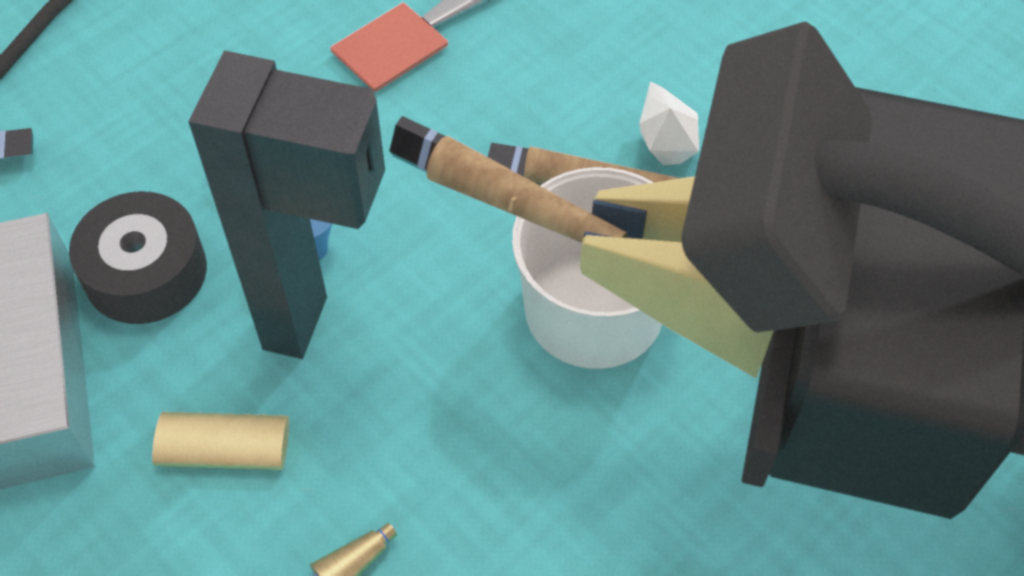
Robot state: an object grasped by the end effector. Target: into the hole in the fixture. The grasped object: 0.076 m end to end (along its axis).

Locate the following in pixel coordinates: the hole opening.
(370, 159)
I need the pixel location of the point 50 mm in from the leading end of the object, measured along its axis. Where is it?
(540, 206)
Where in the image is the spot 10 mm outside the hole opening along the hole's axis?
(403, 166)
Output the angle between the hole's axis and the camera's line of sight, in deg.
75 degrees
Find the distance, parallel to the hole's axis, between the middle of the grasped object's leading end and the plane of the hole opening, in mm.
3.6 mm
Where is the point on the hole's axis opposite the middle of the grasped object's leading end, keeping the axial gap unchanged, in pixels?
(382, 161)
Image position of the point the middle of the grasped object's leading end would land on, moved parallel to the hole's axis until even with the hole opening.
(382, 134)
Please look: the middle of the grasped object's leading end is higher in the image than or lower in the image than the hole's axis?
higher
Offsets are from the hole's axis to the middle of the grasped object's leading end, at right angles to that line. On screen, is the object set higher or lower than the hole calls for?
higher
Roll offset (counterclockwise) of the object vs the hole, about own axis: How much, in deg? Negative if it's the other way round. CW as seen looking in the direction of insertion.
-31
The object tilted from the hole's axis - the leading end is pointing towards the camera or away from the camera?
away
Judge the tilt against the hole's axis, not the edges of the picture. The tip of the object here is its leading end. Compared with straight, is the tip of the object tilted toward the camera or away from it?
The tip is tilted 10° away from the camera.
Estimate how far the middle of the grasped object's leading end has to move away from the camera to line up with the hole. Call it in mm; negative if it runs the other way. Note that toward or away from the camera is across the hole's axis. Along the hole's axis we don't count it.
-8.6
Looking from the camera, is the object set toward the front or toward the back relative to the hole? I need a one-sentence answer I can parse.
It is set toward the back.
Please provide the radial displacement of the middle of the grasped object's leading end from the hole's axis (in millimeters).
11.6 mm
